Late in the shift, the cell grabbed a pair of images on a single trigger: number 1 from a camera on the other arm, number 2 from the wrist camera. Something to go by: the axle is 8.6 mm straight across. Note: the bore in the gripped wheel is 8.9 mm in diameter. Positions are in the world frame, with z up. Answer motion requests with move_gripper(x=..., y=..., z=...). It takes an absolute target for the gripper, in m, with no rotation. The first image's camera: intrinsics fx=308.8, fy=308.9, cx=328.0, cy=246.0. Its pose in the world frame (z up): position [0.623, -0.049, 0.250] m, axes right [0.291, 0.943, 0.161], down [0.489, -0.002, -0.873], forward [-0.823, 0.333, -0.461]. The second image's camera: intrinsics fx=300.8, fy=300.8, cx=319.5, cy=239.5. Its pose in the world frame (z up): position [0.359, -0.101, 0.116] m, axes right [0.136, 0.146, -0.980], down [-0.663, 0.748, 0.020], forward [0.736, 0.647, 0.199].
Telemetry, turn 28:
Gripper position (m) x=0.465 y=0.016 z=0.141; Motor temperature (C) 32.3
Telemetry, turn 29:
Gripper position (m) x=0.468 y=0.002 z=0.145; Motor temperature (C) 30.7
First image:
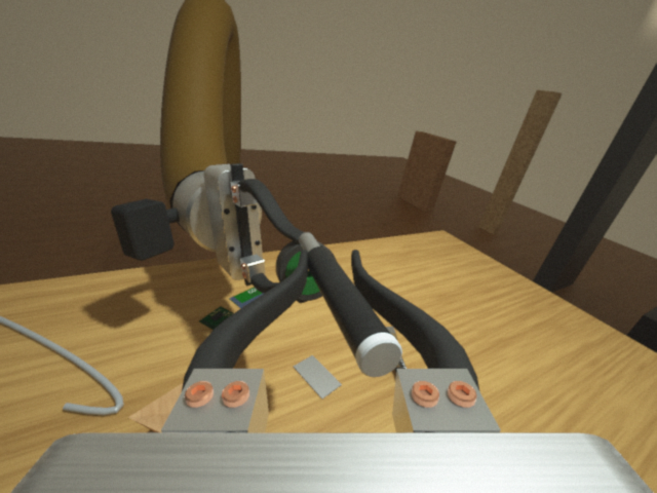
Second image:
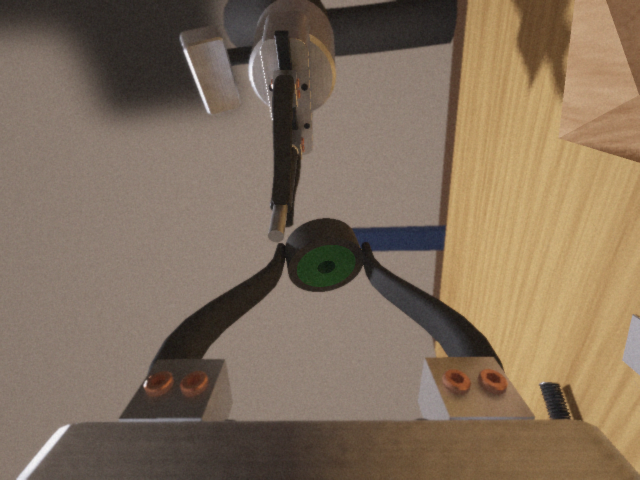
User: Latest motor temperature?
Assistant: 30.7 C
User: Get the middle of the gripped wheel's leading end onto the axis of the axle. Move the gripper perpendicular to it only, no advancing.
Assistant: move_gripper(x=0.465, y=-0.003, z=0.168)
